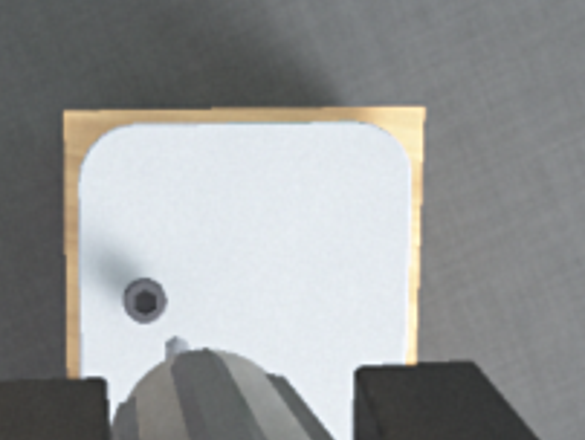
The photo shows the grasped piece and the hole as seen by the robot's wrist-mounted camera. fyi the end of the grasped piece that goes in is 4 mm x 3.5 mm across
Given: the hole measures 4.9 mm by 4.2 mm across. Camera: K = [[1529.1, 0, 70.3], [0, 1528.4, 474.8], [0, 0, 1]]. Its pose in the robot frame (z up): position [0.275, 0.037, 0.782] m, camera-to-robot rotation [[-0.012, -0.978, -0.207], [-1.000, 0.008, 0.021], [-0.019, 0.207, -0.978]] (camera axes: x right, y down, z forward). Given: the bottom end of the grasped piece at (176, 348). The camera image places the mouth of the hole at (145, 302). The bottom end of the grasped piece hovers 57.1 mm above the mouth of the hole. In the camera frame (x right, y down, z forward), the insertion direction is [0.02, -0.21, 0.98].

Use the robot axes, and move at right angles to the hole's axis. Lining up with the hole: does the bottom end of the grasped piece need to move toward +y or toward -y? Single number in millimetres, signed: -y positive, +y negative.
-3
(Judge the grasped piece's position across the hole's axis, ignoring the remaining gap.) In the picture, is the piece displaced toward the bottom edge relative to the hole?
Yes
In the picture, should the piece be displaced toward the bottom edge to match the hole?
No
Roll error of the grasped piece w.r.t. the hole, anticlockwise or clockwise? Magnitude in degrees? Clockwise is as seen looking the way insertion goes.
Can't tell exactly from this view: somewhere between 21° clockwise and 11° anticlockwise. A closer look or another angle would help.
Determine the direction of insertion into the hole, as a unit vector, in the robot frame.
[0.00, 0.00, -1.00]
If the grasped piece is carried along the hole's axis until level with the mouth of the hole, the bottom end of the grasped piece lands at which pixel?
(161, 310)
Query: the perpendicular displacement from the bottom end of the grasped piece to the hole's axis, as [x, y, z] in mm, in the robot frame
[1.5, 3.0, 0.0]
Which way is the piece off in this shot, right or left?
It's off to the right.
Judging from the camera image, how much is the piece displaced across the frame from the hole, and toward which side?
3 mm toward the right
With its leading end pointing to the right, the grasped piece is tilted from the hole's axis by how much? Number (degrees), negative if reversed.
0
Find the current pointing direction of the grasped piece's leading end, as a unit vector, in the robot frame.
[0.00, -0.01, -1.00]
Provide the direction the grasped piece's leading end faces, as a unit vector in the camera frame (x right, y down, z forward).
[0.03, -0.20, 0.98]
